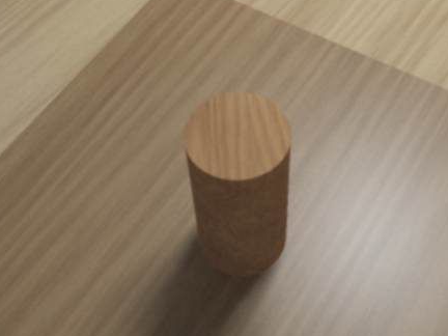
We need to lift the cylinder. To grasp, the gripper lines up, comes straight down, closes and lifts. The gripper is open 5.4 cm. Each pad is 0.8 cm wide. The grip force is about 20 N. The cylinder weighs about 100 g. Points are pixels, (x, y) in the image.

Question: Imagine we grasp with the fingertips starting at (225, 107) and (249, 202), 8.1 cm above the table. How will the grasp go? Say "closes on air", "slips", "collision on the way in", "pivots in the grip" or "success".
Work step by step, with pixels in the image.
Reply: Way in: clear.
The fingers overlap it by 1.4 cm from their tips.
Width at the pads: 4.7 cm
Once gripped, the pads press on it head-on.
Weight: about 100 g
Center of mass: (240, 189), 0.1 cm horizontally from the middle of where it's gripped
The pads can hold that.
Answer: success
